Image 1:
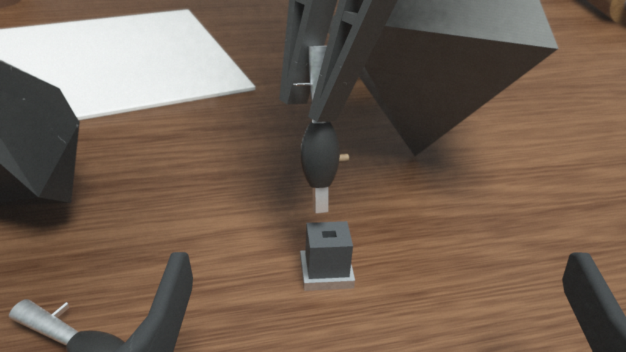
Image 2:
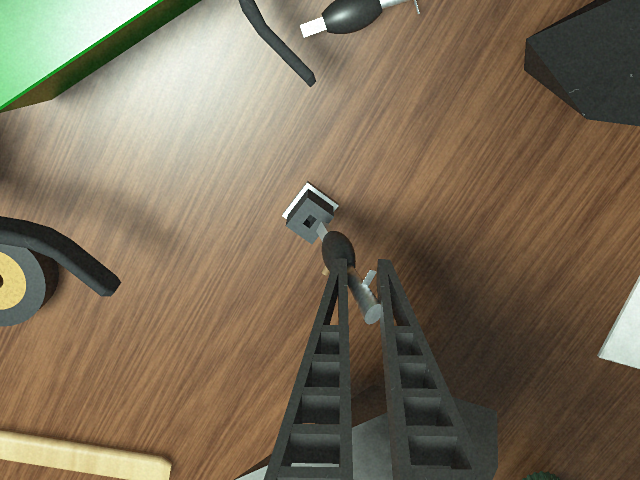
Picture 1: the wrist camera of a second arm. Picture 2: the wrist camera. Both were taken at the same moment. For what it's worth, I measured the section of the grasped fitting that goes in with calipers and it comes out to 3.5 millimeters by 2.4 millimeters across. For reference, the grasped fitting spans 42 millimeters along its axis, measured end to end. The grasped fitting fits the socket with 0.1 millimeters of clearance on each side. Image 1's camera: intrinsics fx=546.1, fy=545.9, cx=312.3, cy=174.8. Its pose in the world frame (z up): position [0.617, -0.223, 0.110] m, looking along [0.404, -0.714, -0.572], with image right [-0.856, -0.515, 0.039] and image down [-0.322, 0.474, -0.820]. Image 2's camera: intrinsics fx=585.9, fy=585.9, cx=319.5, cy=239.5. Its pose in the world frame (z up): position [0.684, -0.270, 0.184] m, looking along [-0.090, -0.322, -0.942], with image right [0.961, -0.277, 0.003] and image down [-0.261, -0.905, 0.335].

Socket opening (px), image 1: x=329, y=234
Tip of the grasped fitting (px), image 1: x=320, y=211
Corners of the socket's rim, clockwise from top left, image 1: x=321, y=231, x=335, y=230, x=336, y=237, x=322, y=237
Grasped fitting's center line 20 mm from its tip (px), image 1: x=320, y=136
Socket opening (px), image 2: x=309, y=221
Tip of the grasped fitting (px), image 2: x=321, y=227
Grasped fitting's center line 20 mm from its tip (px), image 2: x=343, y=263
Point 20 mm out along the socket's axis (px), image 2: x=308, y=243
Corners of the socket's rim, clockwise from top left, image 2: x=310, y=214, x=316, y=219, x=309, y=228, x=302, y=223
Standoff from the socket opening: 5 mm
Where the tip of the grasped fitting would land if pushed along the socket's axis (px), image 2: x=321, y=221
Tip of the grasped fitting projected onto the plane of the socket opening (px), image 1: x=319, y=227

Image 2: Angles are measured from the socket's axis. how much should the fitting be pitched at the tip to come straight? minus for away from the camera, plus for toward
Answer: -12°

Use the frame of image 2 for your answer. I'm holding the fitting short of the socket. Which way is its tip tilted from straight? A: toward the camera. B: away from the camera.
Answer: A

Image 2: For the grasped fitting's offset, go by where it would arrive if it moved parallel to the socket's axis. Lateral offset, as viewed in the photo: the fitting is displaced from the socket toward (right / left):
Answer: Right

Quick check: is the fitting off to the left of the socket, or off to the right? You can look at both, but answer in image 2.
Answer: It's off to the right.

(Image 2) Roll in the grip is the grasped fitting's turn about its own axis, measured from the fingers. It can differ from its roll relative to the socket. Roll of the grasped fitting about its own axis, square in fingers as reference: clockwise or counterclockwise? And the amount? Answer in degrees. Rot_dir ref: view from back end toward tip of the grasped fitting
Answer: Clockwise, 26 degrees

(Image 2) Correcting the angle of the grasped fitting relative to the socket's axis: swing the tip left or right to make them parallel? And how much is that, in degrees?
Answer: Right, 17 degrees

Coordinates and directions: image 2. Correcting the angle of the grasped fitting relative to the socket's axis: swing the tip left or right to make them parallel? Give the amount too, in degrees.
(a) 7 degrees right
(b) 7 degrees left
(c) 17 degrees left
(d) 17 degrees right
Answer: d

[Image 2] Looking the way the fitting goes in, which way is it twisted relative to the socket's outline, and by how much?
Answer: Counterclockwise, 12°

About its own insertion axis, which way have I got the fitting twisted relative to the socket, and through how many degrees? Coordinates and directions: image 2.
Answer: Counterclockwise, through 12 degrees.
